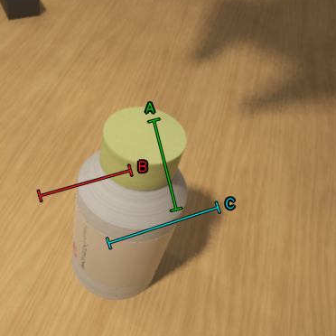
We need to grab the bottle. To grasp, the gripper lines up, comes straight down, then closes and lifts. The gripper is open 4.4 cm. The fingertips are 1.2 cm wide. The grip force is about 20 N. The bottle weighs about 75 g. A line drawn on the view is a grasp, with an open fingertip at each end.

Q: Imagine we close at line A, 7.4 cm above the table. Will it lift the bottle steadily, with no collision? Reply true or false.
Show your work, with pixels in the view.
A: Open fingertips: [153, 120] and [176, 209]
Way in: clear.
The fingers overlap it by 1.3 cm from their tips.
Width at the pads: 2.7 cm
Once gripped, the pads press on it about 10° from head-on.
Weight: about 75 g
Center of mass: [123, 217], 0.9 cm horizontally from the middle of where it's gripped
The pads can hold that.
Answer: true
